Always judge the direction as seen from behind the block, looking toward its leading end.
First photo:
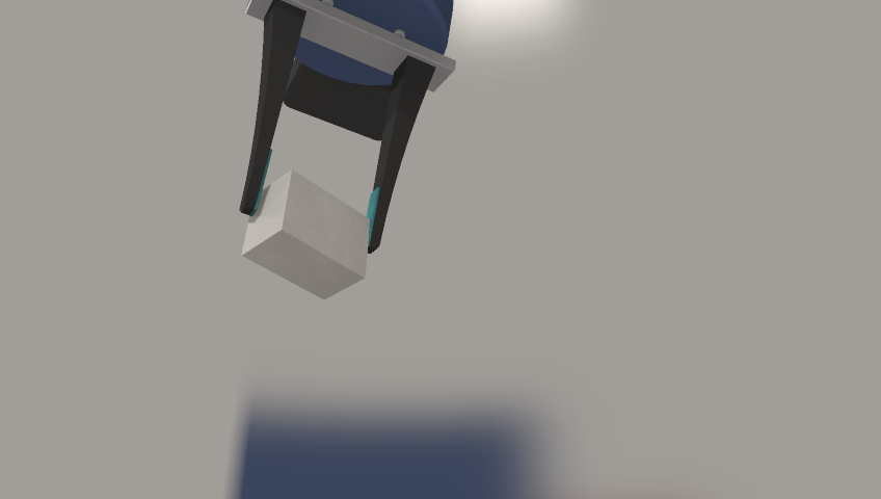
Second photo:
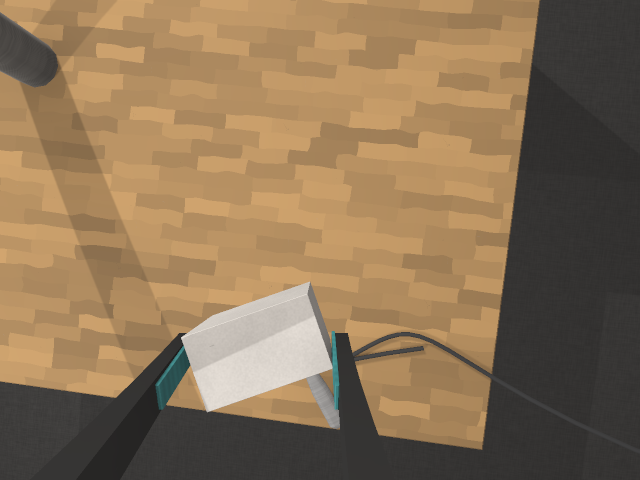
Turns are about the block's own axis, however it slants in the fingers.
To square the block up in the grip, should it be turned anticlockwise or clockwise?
Clockwise
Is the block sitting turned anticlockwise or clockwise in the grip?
Anticlockwise
